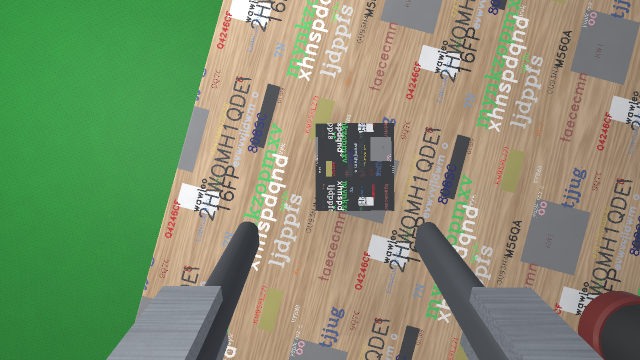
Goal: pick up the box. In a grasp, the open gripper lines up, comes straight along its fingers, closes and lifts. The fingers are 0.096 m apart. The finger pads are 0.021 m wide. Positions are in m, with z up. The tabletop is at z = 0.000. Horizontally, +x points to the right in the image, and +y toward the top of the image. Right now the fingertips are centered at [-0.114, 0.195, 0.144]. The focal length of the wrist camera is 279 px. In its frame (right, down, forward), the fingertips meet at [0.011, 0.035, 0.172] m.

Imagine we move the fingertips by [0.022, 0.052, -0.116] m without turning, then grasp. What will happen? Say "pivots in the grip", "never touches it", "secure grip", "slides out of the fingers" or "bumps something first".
secure grip
